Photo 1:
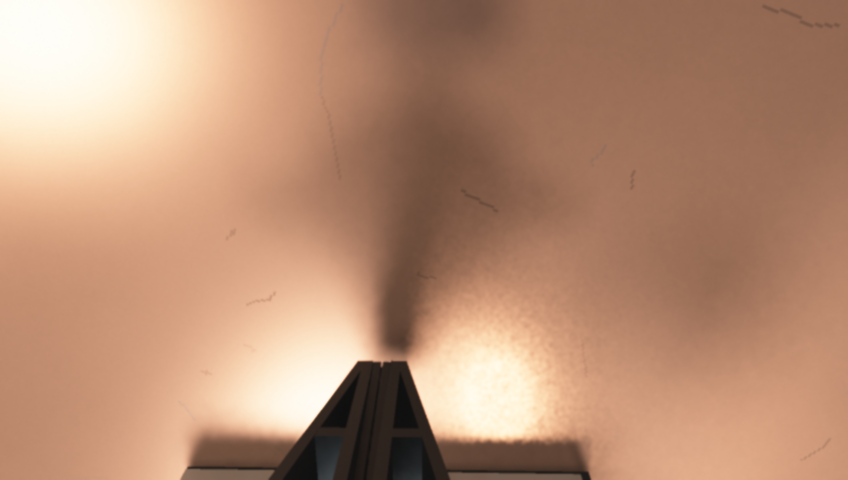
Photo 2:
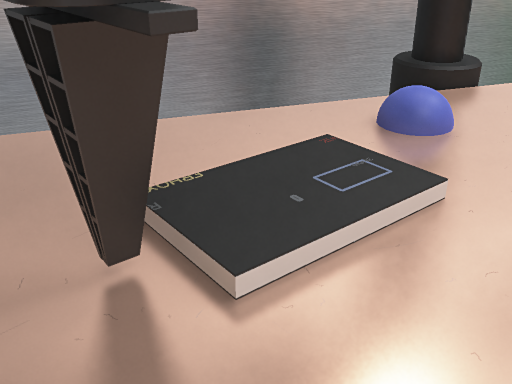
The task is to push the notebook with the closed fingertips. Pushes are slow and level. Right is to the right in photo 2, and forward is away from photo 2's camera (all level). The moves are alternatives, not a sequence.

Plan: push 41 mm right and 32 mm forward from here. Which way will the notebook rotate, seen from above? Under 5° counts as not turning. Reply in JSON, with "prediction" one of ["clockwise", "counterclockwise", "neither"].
{"prediction": "neither"}

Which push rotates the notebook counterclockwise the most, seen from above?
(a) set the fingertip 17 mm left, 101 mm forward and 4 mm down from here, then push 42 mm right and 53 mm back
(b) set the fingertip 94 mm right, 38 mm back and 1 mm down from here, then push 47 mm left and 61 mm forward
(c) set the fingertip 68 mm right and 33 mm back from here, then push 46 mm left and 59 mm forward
(a)

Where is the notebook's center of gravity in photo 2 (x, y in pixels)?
(293, 195)
